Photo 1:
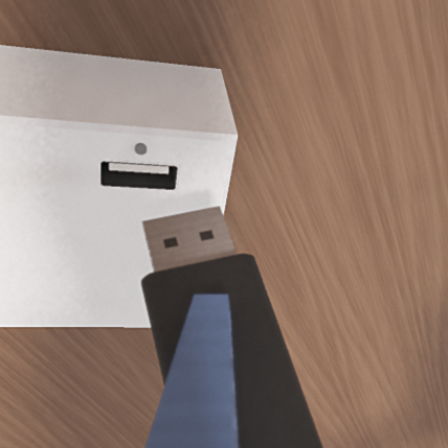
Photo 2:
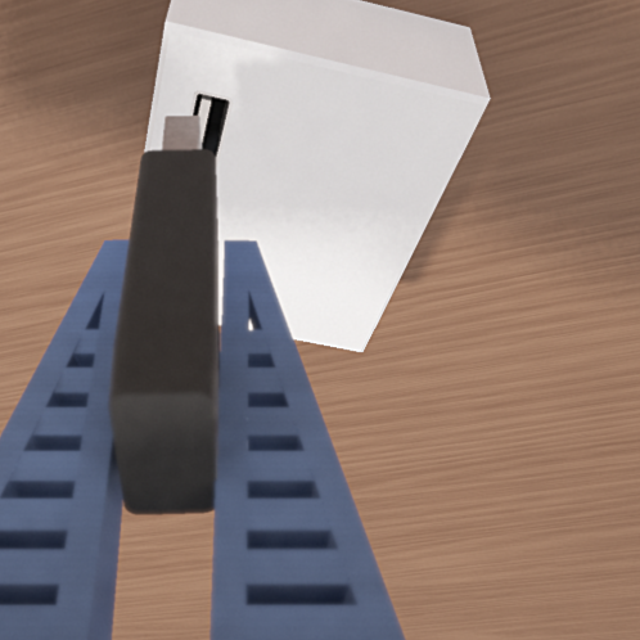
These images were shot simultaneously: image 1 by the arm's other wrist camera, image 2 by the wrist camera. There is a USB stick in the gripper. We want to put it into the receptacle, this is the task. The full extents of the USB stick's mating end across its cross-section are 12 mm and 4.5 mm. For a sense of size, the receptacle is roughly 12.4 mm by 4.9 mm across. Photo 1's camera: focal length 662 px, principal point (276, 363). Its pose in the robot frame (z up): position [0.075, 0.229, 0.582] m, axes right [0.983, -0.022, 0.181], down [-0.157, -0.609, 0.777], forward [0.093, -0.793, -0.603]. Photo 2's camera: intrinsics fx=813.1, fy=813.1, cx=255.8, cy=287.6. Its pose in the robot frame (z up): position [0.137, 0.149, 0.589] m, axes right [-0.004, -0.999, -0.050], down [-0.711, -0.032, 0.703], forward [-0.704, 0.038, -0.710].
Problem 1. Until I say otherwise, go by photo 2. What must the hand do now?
Swing the USB stick's rear end 4° left and 7° away from the camera, pivoting on its tip. Roll it 13° clockwise, as seen from its rear end. Shift the USB stick 2.3 mm right and 5.6 mm away from the camera. Then push it straight in.
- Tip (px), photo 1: (182, 222)
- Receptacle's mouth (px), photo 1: (139, 175)
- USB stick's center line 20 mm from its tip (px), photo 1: (212, 325)
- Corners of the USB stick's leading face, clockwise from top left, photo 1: (140, 219), (219, 204), (221, 225), (145, 241)
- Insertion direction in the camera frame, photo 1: [-0.18, -0.78, 0.60]
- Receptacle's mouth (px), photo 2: (206, 131)
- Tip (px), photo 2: (184, 156)
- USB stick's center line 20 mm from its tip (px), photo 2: (179, 246)
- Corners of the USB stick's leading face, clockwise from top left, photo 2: (164, 114), (200, 114), (203, 194), (170, 195)
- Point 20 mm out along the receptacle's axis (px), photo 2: (191, 217)
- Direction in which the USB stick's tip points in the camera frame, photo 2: [-0.04, -0.63, 0.78]
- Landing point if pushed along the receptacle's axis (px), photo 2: (196, 96)
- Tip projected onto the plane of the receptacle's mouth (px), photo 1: (174, 165)

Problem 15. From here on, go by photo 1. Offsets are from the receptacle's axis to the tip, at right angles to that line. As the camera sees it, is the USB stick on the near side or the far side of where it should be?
the near side

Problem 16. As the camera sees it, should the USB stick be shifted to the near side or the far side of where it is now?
the far side
